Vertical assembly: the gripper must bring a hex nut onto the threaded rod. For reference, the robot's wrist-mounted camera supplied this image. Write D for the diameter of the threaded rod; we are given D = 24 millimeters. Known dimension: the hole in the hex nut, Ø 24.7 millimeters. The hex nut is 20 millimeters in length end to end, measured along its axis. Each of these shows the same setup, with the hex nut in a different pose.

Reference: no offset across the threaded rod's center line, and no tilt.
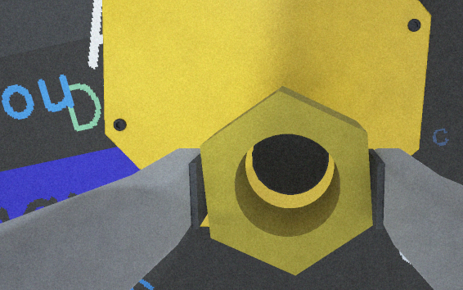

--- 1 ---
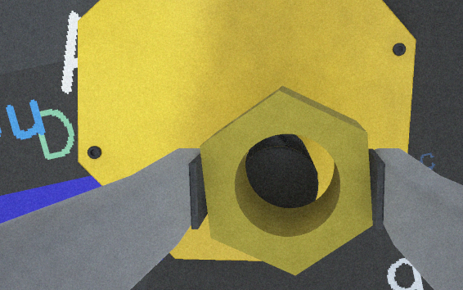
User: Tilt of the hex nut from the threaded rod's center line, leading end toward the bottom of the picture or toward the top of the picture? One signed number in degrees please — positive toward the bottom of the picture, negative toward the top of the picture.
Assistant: -3
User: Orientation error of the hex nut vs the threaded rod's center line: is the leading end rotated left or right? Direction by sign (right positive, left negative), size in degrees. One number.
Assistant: 3
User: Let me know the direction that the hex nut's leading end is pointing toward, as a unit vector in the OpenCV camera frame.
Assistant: [0.00, -0.16, 0.99]

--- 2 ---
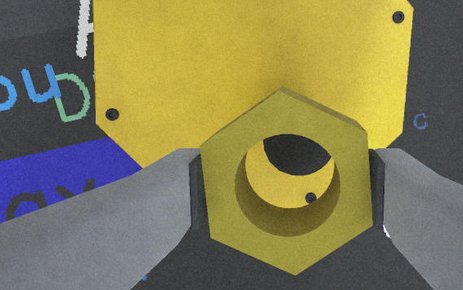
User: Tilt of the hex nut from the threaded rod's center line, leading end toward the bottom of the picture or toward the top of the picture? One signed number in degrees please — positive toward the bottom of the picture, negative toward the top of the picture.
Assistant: 1
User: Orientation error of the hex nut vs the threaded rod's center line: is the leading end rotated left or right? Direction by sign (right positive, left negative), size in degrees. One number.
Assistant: 7
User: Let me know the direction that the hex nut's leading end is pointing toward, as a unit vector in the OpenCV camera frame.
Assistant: [0.00, -0.16, 0.99]

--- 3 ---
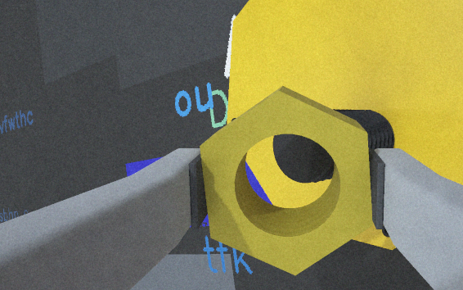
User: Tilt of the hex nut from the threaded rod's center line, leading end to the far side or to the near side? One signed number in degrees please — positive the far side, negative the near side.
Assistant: 32
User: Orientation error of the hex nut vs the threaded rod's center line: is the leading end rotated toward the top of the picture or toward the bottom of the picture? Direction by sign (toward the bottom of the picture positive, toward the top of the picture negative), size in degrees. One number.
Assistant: -12
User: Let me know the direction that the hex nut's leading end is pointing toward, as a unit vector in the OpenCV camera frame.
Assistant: [0.00, -0.16, 0.99]

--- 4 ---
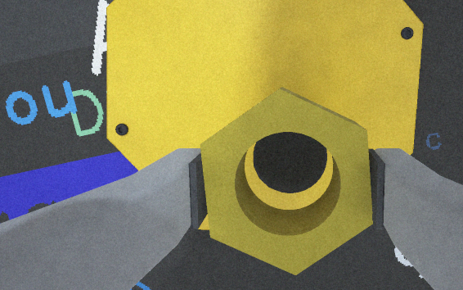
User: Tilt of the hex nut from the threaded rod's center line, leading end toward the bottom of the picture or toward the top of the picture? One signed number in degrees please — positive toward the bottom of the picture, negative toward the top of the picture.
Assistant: 0
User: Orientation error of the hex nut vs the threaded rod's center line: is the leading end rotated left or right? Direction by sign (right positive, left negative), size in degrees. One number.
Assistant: 0
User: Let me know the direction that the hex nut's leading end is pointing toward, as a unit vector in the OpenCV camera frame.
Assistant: [-0.02, -0.12, 0.99]

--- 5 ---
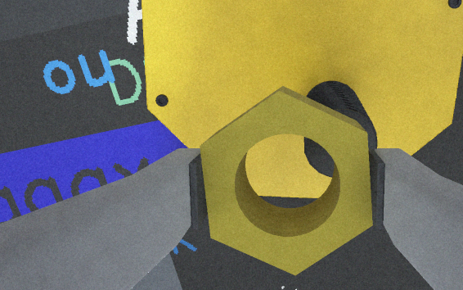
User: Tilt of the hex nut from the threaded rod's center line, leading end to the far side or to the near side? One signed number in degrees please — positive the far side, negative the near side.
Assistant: 8
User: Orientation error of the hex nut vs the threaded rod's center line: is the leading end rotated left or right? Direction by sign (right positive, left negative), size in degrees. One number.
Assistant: -1
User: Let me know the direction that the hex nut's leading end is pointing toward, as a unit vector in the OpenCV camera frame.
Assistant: [0.00, -0.16, 0.99]

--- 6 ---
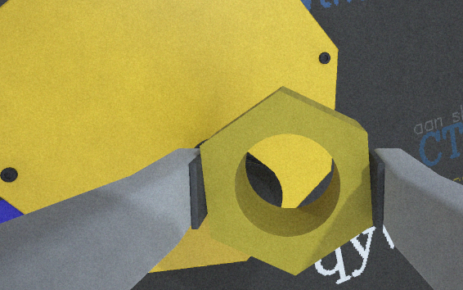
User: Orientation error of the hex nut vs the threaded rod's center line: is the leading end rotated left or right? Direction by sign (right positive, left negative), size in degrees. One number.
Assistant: 22
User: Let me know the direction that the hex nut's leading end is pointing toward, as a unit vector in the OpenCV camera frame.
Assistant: [0.00, -0.16, 0.99]

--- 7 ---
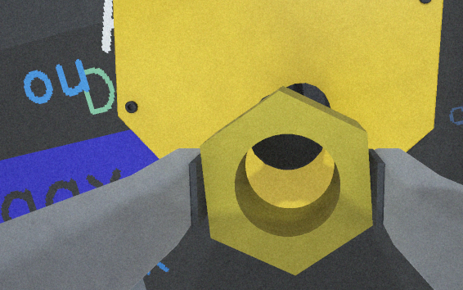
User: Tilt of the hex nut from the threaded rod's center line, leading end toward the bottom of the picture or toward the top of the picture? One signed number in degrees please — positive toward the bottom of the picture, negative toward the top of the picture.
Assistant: 0
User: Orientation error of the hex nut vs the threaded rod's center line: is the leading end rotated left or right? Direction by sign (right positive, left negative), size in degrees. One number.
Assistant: -5
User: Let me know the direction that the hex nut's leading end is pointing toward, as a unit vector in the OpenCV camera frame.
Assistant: [0.00, -0.16, 0.99]
